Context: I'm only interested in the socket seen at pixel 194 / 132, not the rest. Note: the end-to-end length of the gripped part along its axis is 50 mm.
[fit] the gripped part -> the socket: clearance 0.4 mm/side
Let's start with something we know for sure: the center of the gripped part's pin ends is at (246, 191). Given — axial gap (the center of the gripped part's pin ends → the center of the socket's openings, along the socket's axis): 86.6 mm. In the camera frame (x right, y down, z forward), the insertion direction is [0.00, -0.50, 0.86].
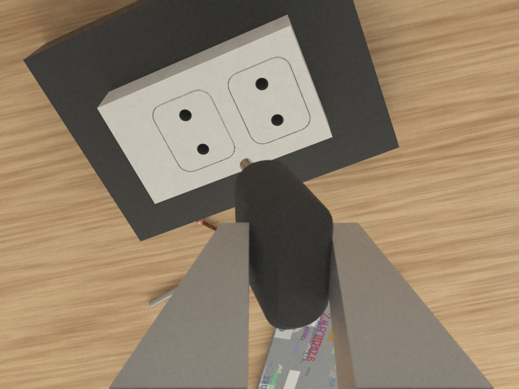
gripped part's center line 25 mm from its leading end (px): (270, 227)

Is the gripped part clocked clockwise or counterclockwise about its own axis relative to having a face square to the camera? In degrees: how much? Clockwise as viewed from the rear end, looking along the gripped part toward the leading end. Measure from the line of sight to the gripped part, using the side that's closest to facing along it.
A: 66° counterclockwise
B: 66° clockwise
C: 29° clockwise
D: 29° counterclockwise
C
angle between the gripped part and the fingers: 25°
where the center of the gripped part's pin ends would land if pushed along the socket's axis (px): (249, 98)

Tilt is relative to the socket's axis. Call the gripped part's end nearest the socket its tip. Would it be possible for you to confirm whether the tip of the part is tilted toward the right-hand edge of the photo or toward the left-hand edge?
It is tilted toward the left-hand edge.

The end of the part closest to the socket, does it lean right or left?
It leans left.

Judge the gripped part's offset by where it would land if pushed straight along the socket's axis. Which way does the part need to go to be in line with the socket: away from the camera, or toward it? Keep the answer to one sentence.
It needs to go away from the camera.

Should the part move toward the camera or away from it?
away
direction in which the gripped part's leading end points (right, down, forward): [-0.28, -0.41, 0.87]

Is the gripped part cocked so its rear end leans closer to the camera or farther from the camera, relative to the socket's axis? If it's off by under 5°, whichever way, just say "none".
closer

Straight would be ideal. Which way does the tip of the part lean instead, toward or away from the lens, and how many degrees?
Away from the lens, 8°

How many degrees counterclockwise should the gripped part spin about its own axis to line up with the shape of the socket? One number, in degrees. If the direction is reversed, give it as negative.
+23

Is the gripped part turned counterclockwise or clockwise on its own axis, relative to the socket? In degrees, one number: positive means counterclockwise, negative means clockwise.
-23
